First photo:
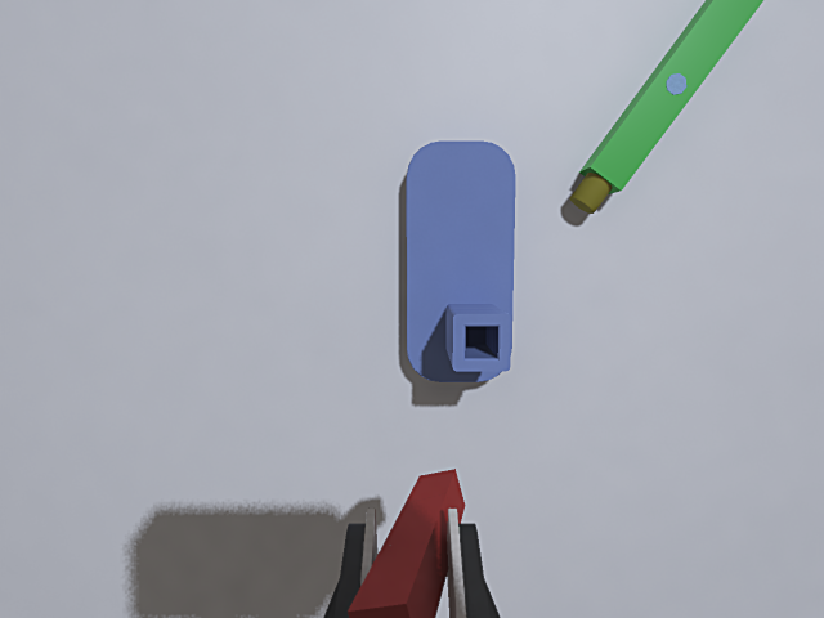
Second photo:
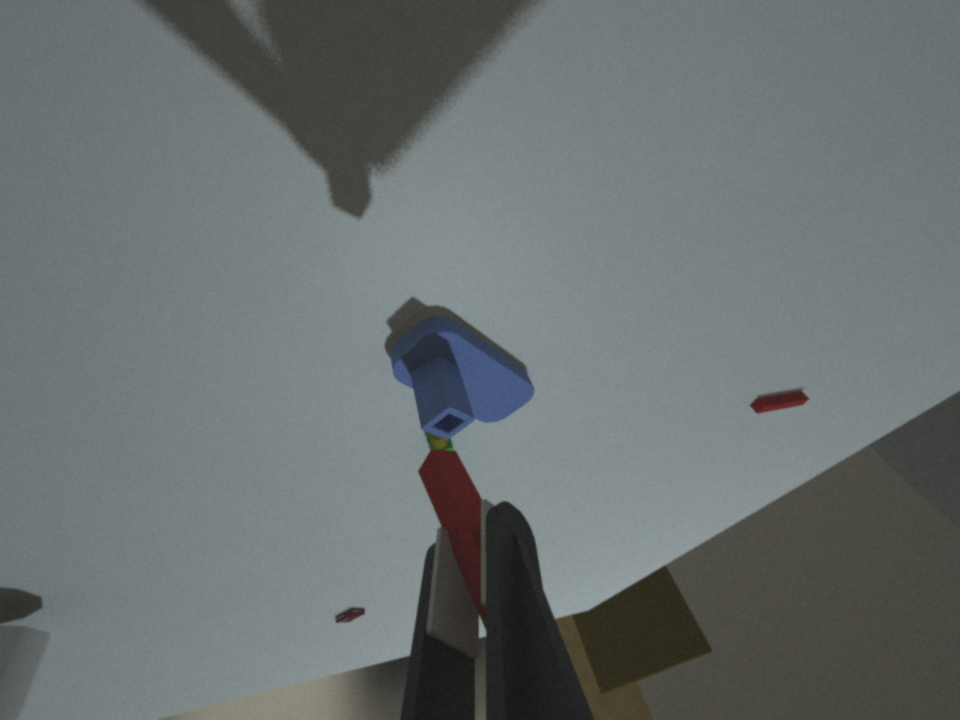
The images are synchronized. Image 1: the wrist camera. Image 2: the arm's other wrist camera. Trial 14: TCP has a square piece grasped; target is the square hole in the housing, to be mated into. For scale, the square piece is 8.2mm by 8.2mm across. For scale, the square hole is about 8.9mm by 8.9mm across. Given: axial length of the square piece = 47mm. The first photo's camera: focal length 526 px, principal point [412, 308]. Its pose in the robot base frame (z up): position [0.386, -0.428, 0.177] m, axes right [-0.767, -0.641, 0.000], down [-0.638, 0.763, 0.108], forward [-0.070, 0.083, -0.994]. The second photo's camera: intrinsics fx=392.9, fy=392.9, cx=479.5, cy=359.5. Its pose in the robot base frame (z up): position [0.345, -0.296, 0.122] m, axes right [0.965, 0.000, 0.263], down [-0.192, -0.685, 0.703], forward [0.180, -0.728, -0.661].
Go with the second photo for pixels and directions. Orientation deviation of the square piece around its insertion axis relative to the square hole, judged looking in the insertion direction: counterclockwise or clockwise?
counterclockwise

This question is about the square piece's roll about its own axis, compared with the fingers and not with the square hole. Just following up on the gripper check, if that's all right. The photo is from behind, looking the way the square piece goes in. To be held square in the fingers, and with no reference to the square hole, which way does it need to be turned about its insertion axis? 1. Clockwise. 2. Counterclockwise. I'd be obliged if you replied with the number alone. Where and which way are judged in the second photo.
1

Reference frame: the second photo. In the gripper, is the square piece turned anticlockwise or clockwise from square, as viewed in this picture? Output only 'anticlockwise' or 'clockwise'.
anticlockwise

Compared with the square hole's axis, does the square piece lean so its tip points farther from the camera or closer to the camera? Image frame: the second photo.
farther

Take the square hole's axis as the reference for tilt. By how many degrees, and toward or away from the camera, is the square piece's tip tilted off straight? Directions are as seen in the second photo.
6 degrees, away from the camera.

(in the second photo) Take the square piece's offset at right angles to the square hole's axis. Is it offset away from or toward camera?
Toward

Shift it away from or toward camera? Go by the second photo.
Away

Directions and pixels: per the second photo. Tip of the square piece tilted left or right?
Left

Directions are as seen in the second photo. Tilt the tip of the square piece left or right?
Right
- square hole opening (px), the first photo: [481, 342]
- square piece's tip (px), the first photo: [442, 490]
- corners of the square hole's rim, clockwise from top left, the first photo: [465, 326], [498, 326], [498, 359], [465, 359]
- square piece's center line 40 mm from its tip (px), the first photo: [398, 603]
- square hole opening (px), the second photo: [448, 424]
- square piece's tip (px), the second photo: [436, 460]
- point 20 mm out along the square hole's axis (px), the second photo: [460, 470]
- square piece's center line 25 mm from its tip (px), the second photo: [476, 542]
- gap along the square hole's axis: 30 mm
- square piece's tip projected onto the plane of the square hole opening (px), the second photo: [419, 379]
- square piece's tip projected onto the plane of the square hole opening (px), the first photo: [435, 440]

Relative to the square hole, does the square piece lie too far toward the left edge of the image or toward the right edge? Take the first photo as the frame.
It lies too far toward the left edge.
